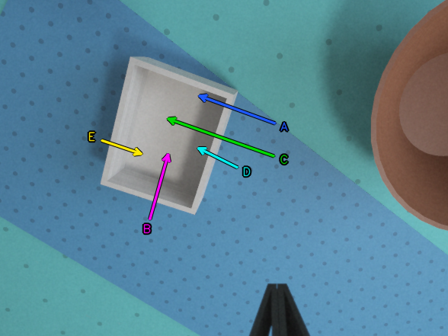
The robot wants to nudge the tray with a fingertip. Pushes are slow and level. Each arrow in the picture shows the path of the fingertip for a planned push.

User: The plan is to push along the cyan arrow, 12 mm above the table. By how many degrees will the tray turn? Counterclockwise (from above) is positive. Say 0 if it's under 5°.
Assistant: 0
